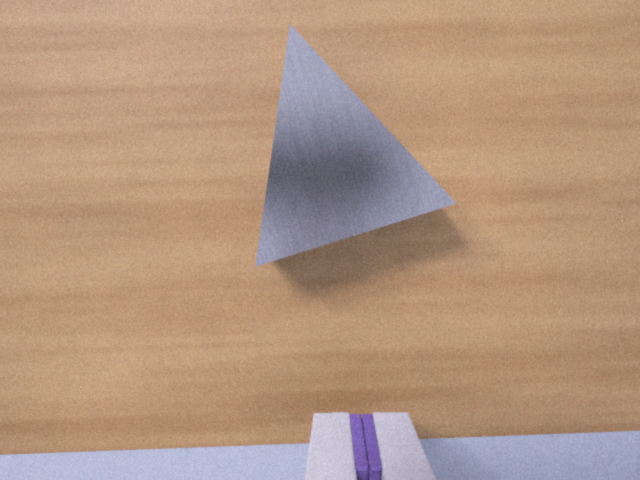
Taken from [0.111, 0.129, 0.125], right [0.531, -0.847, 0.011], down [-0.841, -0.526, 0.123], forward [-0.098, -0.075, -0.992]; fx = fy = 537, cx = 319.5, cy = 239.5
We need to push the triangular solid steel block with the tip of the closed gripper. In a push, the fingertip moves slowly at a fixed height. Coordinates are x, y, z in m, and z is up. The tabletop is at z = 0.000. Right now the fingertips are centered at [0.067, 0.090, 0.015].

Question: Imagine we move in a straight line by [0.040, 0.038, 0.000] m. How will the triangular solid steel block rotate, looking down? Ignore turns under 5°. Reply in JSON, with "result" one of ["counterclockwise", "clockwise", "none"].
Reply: {"result": "clockwise"}
